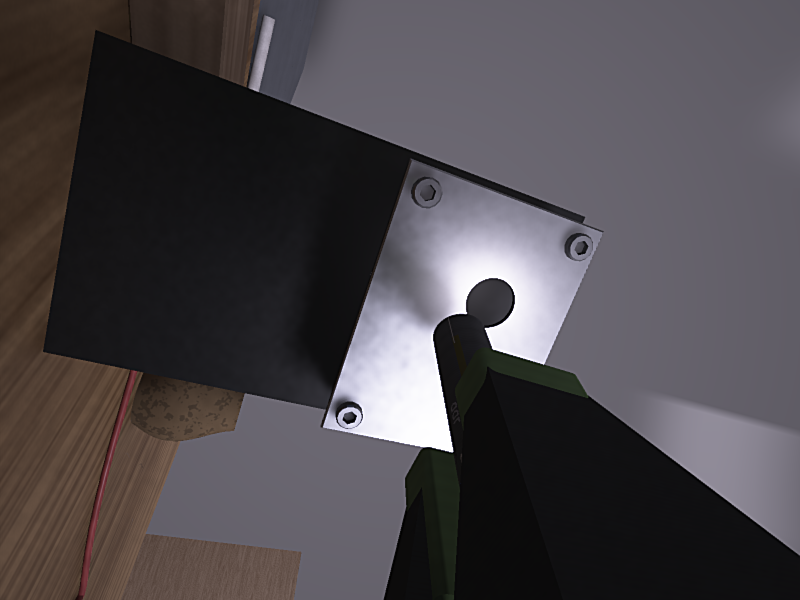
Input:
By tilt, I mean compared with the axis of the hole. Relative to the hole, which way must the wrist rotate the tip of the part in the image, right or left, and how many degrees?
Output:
Left, 8.1 degrees
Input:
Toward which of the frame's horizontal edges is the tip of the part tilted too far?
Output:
Toward the top edge
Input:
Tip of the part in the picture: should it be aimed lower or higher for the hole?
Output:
lower
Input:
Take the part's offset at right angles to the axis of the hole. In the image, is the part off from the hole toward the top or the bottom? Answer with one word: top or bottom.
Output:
bottom
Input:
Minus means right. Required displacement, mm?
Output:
-9.7 mm
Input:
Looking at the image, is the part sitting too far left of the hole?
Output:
Yes
